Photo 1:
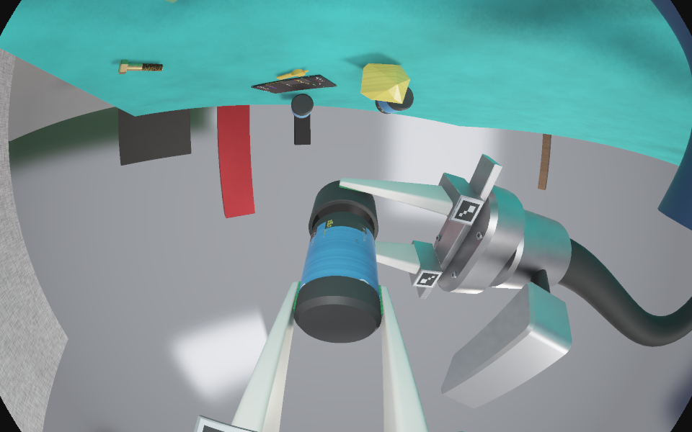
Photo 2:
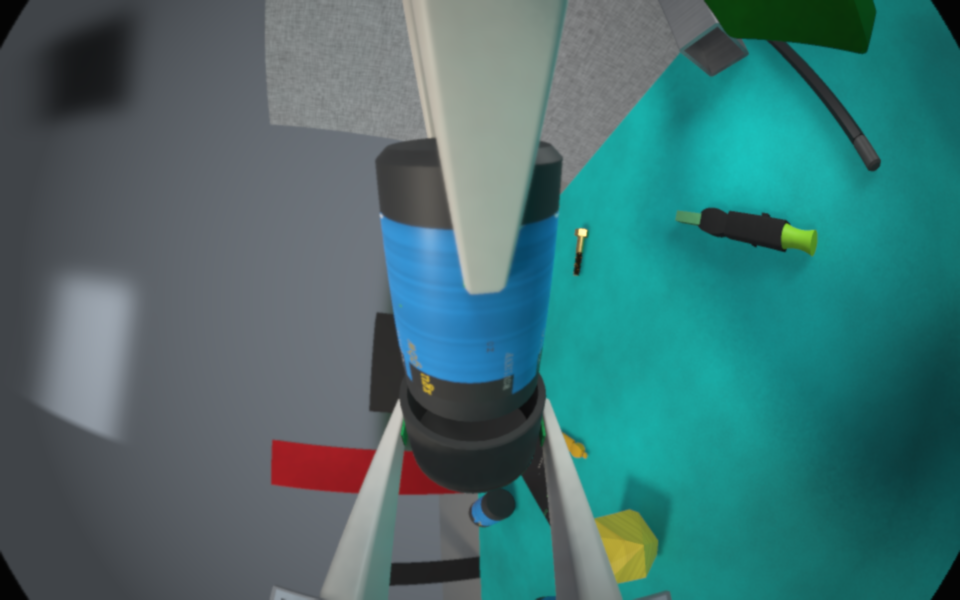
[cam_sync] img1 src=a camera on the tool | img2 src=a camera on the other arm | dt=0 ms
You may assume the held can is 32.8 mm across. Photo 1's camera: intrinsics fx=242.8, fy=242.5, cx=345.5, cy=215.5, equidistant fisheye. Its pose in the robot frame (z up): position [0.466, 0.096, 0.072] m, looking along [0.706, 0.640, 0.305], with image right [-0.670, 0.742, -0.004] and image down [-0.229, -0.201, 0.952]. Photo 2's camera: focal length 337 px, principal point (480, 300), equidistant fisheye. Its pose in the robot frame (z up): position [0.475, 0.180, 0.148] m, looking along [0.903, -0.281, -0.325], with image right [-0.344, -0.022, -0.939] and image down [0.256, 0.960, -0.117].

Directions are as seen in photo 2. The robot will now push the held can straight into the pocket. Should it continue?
Yes. It's lined up and straight, so push it straight in.
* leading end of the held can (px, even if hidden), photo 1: (342, 235)
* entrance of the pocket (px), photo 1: (343, 230)
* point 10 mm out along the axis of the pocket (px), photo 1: (342, 242)
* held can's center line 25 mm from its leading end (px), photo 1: (340, 269)
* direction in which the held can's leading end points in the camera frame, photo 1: [0.03, -0.55, 0.83]
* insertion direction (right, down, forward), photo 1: [0.03, -0.55, 0.83]
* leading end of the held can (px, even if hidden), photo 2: (472, 375)
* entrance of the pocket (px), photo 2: (472, 387)
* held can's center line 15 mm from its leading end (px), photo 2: (471, 327)
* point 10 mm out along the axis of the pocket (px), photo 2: (471, 358)
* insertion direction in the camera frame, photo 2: [0.00, 0.85, 0.53]
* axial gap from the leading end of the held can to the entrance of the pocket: 4.5 mm
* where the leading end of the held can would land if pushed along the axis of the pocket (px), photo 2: (472, 387)
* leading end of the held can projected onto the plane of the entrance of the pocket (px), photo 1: (343, 230)
